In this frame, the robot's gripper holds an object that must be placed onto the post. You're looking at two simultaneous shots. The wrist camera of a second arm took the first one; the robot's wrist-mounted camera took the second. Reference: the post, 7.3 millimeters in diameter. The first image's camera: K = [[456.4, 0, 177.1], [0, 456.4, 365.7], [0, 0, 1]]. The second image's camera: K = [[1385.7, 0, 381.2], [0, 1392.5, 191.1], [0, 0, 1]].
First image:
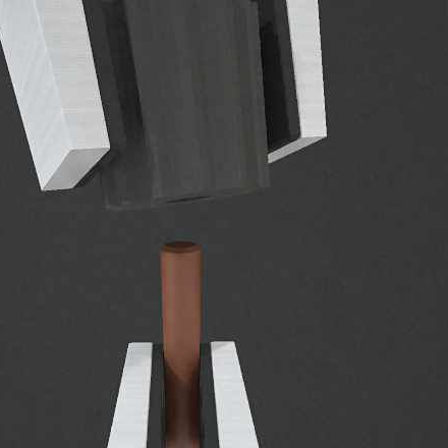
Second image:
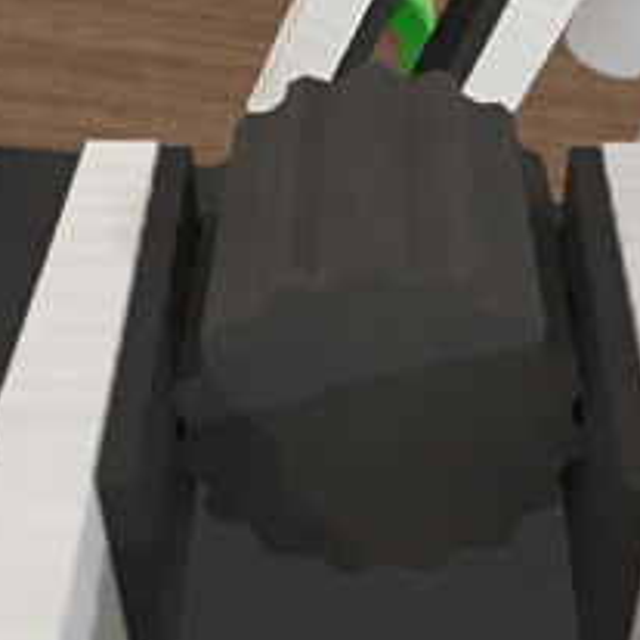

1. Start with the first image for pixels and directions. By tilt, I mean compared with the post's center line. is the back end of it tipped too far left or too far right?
left
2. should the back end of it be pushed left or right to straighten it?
right
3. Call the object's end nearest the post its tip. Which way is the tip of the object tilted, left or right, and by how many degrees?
Right, 6.8 degrees
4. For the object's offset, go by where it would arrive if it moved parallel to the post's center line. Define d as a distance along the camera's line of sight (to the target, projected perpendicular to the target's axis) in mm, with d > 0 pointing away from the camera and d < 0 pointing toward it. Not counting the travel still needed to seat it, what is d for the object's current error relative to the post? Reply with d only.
-7.1
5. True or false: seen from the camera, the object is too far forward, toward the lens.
True
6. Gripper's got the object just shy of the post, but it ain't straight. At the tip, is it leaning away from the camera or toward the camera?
Toward
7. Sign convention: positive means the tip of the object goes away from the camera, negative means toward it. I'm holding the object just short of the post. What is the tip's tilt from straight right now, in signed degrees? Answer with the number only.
-10.1
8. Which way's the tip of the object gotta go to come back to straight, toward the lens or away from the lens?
Away
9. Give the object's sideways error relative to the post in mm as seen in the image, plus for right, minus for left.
+1.1 mm
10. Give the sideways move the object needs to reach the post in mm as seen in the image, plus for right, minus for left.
-1.1 mm
